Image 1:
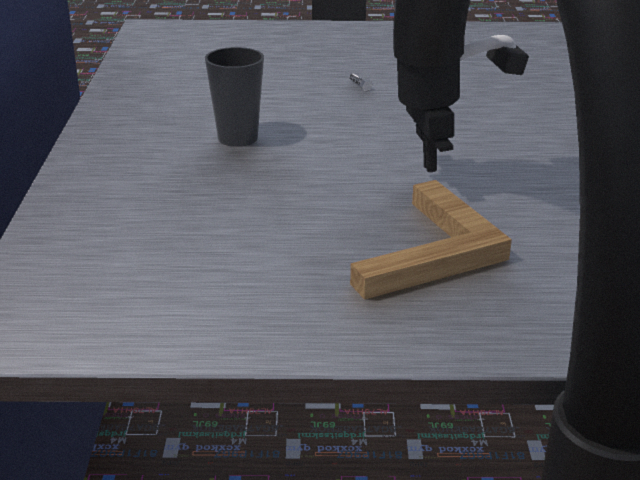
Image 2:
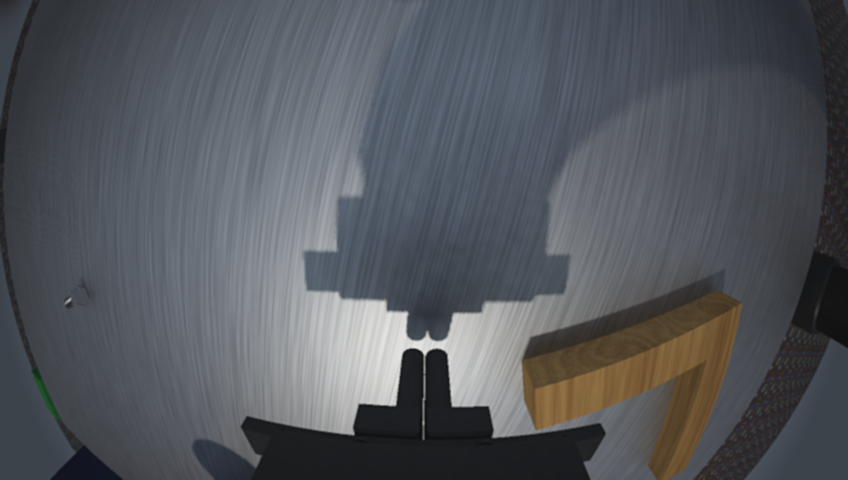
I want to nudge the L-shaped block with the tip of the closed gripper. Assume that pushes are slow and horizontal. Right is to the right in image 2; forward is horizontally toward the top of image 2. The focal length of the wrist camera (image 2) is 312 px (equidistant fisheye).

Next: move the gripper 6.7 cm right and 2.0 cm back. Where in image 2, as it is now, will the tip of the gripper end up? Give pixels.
[561, 384]

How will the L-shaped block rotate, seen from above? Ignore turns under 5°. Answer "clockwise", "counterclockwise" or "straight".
straight

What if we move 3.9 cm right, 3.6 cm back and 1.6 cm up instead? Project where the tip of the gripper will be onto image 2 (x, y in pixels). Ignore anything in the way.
[509, 434]

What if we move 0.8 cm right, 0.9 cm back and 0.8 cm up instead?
[443, 385]

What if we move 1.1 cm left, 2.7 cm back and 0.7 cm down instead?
[402, 393]
